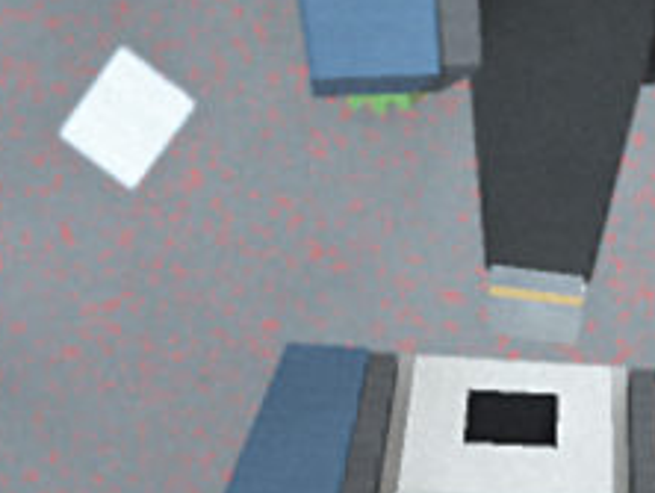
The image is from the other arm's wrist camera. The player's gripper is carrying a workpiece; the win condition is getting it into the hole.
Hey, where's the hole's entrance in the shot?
[511, 417]
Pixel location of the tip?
[536, 317]
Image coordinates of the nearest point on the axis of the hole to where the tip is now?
[516, 353]
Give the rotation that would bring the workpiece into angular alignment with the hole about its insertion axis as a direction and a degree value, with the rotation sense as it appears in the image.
anticlockwise 5.7 deg
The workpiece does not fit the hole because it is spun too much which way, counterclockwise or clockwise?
clockwise
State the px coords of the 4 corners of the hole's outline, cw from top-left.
[467, 388], [559, 393], [557, 448], [462, 443]
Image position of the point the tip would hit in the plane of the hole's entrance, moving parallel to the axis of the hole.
[530, 381]
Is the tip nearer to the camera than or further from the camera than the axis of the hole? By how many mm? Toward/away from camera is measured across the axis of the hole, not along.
Further, 3.8 mm
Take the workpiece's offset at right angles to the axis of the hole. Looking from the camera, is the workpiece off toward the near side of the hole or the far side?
Far side
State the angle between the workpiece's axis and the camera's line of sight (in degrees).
44.3°
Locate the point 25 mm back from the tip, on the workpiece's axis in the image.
[560, 37]
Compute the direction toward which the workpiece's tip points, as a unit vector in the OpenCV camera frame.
[-0.11, 0.76, 0.64]
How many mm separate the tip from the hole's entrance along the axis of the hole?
7.1 mm
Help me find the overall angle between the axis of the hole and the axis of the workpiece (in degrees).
0.0°
